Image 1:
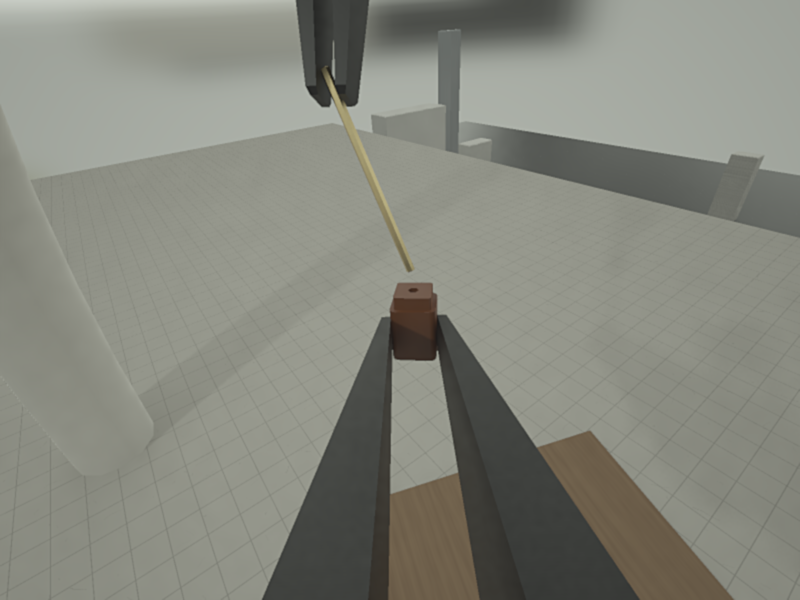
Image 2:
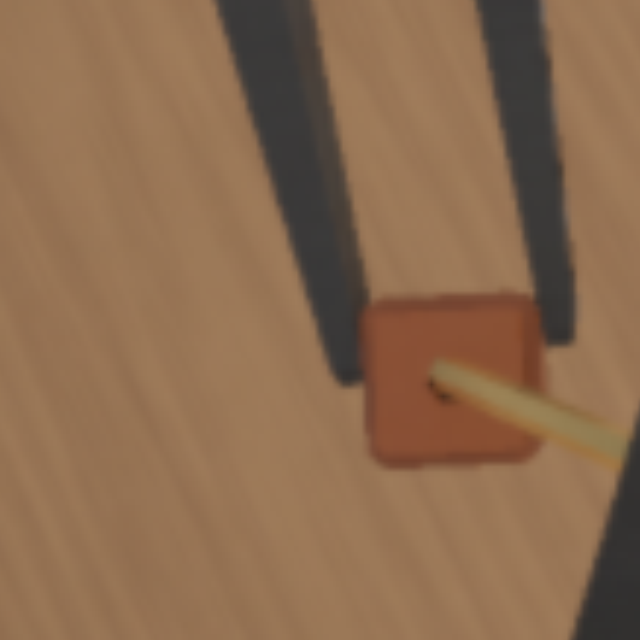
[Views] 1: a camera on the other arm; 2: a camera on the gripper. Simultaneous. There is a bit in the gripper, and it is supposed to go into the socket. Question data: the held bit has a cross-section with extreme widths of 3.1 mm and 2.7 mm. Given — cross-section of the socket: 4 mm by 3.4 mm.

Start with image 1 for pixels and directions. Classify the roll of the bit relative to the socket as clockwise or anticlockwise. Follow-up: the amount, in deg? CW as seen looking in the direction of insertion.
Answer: Can't tell exactly from this view: somewhere between 16° clockwise and 24° anticlockwise. A closer look or another angle would help.

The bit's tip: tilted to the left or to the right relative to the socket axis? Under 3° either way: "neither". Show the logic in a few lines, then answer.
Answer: Tip at (410, 270)
50 mm back along its center line: (349, 125)
If it were straight, that would be at (402, 110)
The difference has a component of 56.6 px to the left
At about 3.35 px/mm, that's 56.6 / 3.35 = 16.9 mm
Its back end leans asin(16.9 / 50) = 20° that way, so its tip points to the right
Final answer: right

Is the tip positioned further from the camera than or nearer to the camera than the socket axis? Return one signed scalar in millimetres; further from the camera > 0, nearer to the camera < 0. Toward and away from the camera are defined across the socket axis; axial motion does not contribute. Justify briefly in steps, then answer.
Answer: Tip at (410, 270), socket at (413, 290)
Gap along the axis ≈ 7.9 mm
Pushed straight in, it lands at (412, 291)
Its miss has a component of 1.1 px nearer to the camera
Scale that way ≈ 1.24 px/mm
Offset = 1.1 / 1.24 = 0.9 mm
Final answer: -0.9

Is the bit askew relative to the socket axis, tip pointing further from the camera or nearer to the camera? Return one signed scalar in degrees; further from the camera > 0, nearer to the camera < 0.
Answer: -10
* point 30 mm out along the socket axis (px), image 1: (409, 206)
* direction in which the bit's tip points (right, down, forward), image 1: [0.39, 0.88, 0.27]
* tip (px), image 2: (446, 373)
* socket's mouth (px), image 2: (448, 382)
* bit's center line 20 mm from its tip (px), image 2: (522, 406)
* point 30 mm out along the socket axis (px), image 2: (420, 394)
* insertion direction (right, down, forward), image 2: [-0.02, 0.02, 1.00]
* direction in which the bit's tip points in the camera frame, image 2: [-0.38, -0.08, 0.92]
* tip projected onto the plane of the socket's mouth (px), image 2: (452, 370)
